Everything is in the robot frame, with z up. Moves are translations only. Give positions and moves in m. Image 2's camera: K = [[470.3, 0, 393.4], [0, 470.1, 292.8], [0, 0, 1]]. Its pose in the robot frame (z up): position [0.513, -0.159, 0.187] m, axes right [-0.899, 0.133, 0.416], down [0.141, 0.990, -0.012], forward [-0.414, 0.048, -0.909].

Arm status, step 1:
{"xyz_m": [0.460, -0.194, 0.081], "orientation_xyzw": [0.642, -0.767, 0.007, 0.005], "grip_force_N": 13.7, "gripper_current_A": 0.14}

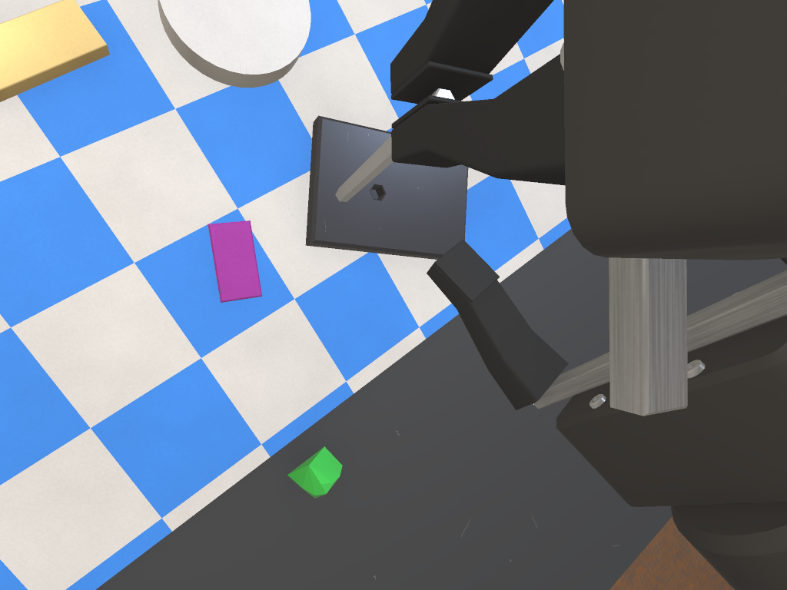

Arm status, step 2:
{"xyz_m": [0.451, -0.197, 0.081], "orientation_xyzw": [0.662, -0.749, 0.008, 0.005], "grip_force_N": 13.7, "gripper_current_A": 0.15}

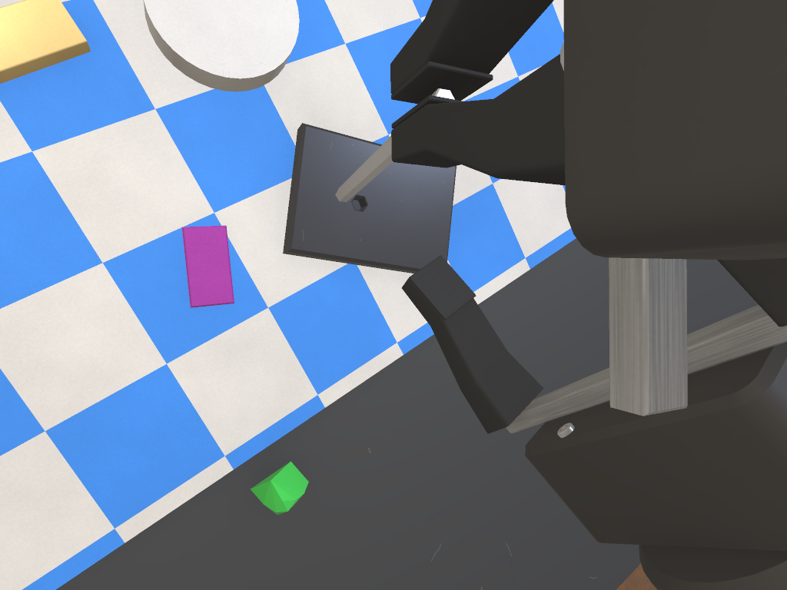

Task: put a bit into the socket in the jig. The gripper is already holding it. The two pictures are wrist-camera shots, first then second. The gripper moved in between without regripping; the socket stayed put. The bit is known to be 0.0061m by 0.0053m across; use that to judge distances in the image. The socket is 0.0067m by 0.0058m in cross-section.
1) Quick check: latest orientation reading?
[0.662, -0.749, 0.008, 0.005]
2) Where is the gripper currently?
[0.451, -0.197, 0.081]
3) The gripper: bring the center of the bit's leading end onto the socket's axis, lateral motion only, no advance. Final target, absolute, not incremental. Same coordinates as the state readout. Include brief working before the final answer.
Now at [0.451, -0.197, 0.081]
Move by [-0.010, 0.002, 0.000]
x: 0.451 - 0.010 = 0.441
y: -0.197 + 0.002 = -0.195
z: 0.081 + 0.000 = 0.081
Final answer: [0.441, -0.195, 0.081]
